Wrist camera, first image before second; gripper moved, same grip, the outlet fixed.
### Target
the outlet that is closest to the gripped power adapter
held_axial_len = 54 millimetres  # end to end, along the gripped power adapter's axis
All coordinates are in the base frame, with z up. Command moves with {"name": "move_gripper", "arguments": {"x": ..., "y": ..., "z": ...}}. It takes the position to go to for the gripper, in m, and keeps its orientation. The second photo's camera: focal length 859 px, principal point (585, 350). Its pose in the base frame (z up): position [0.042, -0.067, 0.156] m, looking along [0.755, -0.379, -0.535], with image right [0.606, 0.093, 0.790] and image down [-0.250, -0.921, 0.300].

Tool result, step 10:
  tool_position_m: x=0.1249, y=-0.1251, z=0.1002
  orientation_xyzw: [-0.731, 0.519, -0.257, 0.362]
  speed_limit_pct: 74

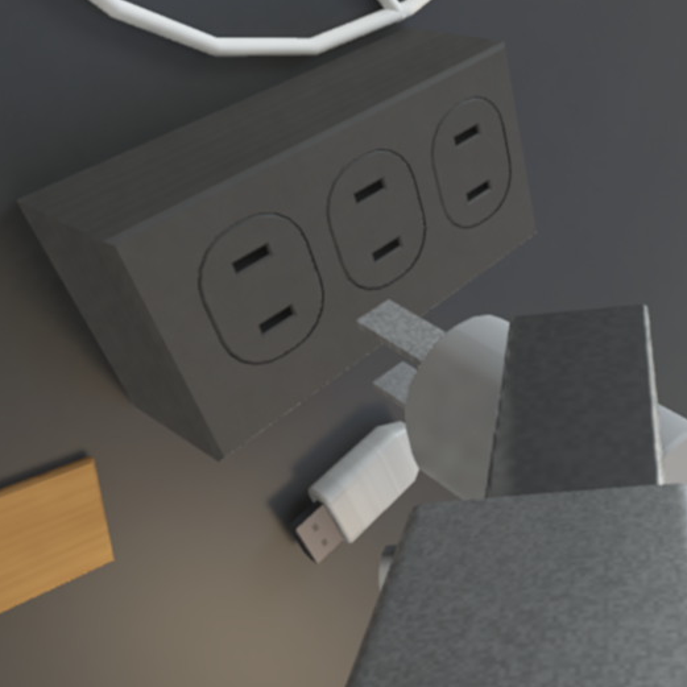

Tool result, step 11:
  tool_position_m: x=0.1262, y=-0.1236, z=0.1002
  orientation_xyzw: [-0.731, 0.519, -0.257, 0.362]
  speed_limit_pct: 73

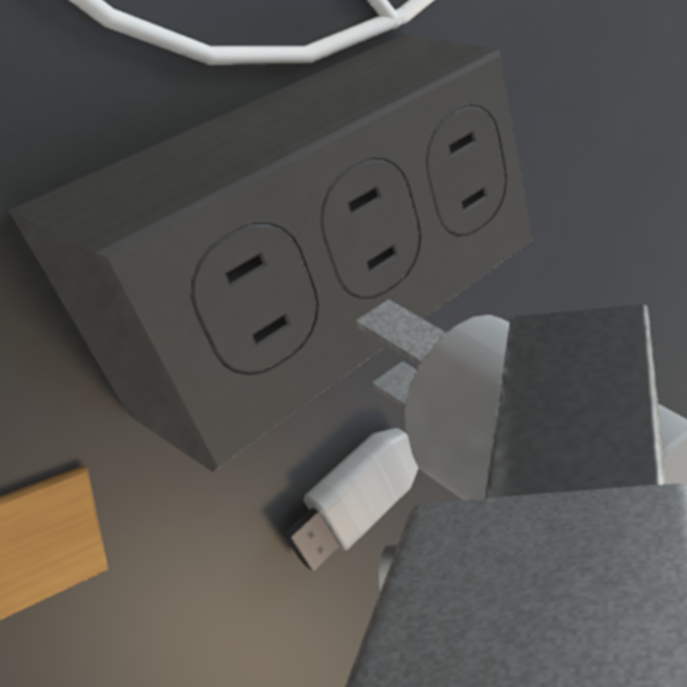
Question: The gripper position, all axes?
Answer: x=0.1262, y=-0.1236, z=0.1002
